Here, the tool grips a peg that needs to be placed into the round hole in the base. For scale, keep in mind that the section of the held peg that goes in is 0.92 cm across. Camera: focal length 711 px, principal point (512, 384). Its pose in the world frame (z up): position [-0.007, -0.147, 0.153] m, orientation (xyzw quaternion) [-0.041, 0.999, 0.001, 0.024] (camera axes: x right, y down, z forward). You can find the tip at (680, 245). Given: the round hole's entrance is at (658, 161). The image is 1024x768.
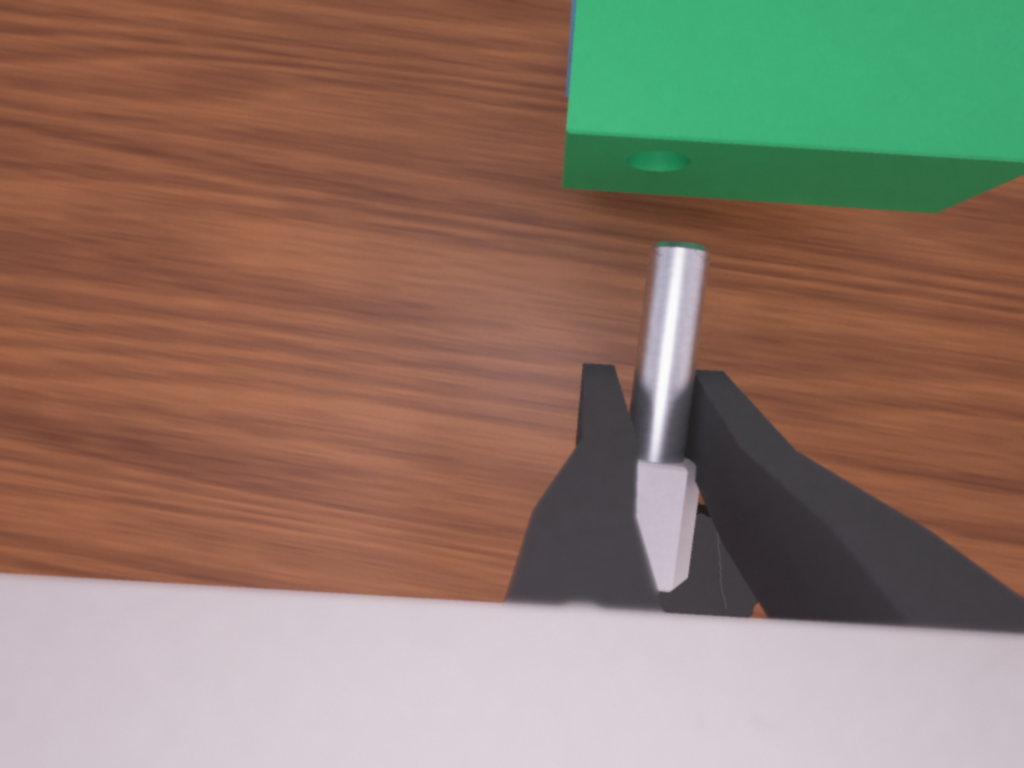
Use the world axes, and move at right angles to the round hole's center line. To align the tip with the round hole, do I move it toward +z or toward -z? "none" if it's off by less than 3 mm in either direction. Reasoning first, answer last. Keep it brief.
Move to the right ≈ -4.3 mm, along [-0.99, 0.00, 0.15]
Move further from the camera ≈ -4.5 mm, along [-0.15, 0.00, -0.99]
z: -4.3 × 0.15 + -4.5 × -0.99 = 3.8 mm
Final answer: +z
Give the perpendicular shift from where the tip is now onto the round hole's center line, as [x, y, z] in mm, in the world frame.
[5.0, 0.0, 3.8]
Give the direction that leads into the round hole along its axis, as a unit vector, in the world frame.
[0.00, -1.00, 0.00]
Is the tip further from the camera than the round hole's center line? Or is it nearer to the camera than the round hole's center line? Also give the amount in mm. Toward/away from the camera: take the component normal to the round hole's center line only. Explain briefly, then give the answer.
Tip at (680, 245), round hole at (658, 161)
Gap along the axis ≈ 11.3 mm
Pushed straight in, it lands at (686, 171)
Its miss has a component of 9.4 px further from the camera
Scale that way ≈ 2.08 px/mm
Offset = 9.4 / 2.08 = 4.5 mm
Final answer: further, 4.5 mm
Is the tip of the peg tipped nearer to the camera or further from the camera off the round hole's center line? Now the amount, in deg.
nearer, 4 degrees
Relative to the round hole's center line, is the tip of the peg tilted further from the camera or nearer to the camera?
nearer
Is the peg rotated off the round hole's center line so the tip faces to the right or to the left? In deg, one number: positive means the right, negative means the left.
2
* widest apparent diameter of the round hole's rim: 65 px
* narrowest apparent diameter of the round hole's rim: 20 px
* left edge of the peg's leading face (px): (657, 243)
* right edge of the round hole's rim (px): (690, 162)
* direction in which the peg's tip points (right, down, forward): [0.11, -0.99, -0.07]
